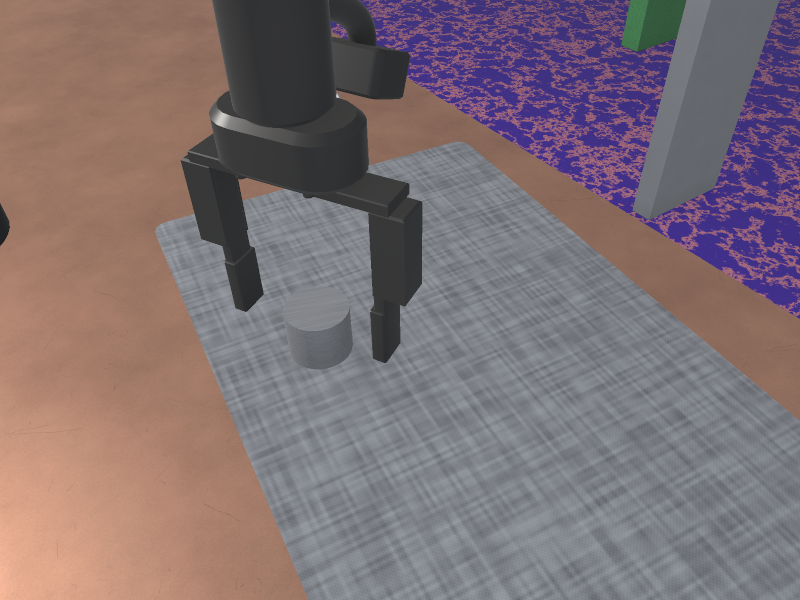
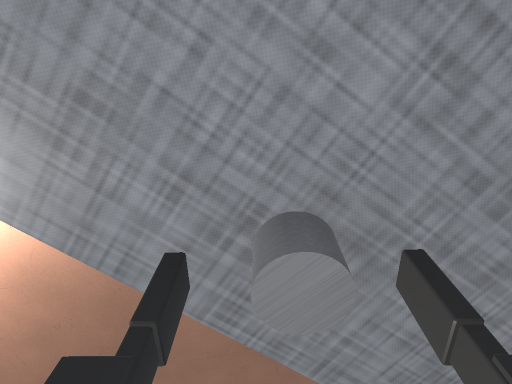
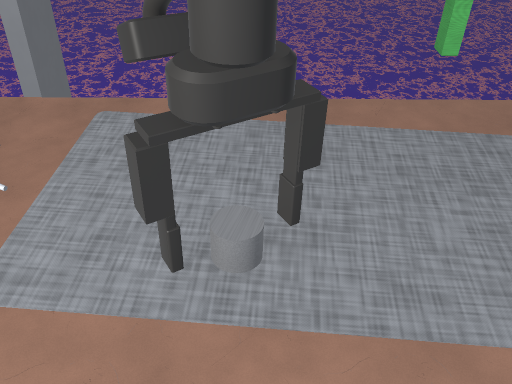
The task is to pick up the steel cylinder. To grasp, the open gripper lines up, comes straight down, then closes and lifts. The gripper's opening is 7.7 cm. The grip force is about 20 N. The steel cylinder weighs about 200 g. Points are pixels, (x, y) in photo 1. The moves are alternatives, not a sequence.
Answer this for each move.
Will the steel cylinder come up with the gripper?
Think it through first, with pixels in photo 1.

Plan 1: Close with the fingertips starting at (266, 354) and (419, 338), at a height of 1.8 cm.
Way in: clear.
The fingers overlap it by 1.0 cm from their tips.
They only catch its edge, so the first finger pushes it aside.
Answer: No.

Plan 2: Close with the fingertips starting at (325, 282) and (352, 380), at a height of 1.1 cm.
Way in: clear.
The fingers overlap it by 1.7 cm from their tips.
Width at the pads: 3.3 cm
Once gripped, the pads press on it about 5° from head-on.
Weight: about 200 g
Center of mass: (318, 327), 1.1 cm horizontally from the middle of where it's gripped
The pads can hold that.
Answer: Yes.

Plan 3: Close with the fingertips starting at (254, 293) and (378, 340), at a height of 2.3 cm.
Way in: clear.
The fingers overlap it by 0.5 cm from their tips.
Width at the pads: 3.3 cm
Once gripped, the pads press on it head-on.
Weight: about 200 g
Center of mass: (318, 327), 0.2 cm horizontally from the middle of where it's gripped
The pads can hold that.
Answer: Yes.

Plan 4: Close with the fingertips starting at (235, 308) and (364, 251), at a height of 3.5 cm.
Way in: clear.
Between the pads: nothing. They close 0.7 cm short of it.
Answer: No.

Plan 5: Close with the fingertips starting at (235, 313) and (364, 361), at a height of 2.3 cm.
Way in: clear.
The fingers overlap it by 0.5 cm from their tips.
They meet a corner or a slope.
That's too steep for friction to hold.
Answer: No.

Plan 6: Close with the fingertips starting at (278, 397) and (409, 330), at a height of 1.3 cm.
Way in: clear.
Between the pads: nothing. They close 0.5 cm to the side of it.
Answer: No.
